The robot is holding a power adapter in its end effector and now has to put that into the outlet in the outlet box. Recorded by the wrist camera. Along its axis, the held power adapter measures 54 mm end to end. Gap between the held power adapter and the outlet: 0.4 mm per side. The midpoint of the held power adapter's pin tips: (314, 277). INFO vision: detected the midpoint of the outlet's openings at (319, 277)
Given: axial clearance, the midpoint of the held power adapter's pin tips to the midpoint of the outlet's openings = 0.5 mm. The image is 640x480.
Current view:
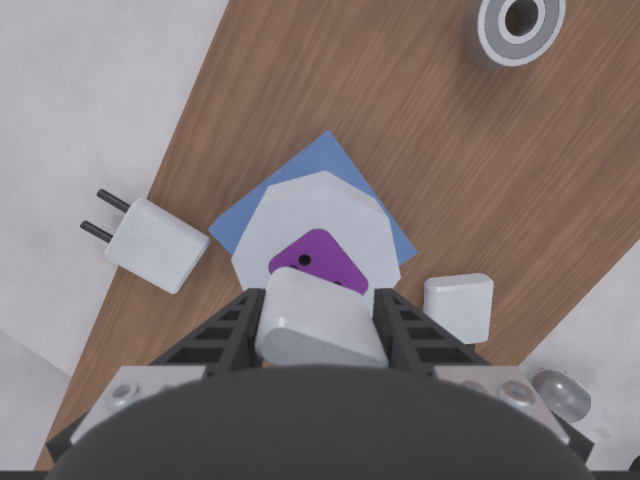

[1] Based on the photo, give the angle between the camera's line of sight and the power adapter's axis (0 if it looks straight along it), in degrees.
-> 23

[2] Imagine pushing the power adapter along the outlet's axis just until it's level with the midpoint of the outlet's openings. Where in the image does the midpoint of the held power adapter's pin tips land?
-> (314, 277)

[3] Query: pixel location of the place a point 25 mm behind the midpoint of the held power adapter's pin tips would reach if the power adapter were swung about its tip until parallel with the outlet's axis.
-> (316, 312)

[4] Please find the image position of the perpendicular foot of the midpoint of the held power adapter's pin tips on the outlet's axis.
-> (319, 277)

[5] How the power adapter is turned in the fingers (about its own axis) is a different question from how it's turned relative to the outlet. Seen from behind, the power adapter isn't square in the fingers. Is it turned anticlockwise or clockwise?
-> clockwise

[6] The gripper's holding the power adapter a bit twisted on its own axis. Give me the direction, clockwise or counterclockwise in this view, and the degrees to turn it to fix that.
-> Counterclockwise, 23°

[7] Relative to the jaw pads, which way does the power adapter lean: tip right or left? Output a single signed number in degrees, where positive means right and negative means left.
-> -3

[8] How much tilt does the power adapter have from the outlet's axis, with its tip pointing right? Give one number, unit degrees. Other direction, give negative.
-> -1

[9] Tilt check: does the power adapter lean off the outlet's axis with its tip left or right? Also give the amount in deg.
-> 1 deg left

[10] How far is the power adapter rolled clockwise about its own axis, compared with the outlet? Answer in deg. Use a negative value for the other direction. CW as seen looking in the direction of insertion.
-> -30

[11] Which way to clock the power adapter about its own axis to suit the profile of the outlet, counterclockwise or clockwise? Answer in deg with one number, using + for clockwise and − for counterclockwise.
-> 30

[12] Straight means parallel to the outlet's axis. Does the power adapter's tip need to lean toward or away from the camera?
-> It needs to lean toward the camera.
